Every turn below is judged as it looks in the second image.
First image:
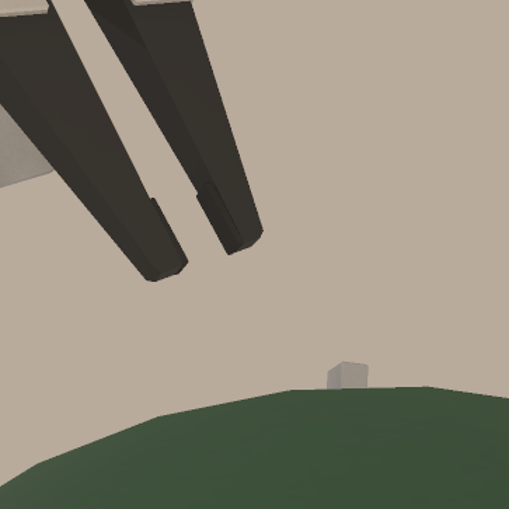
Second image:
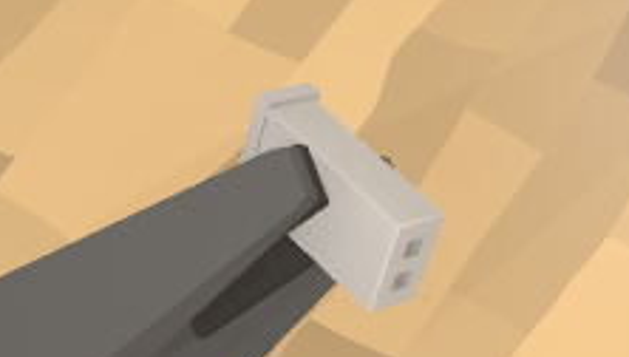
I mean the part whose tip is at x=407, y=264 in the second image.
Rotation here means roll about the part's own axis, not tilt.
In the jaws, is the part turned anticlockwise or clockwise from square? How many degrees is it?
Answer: 17.2 deg anticlockwise
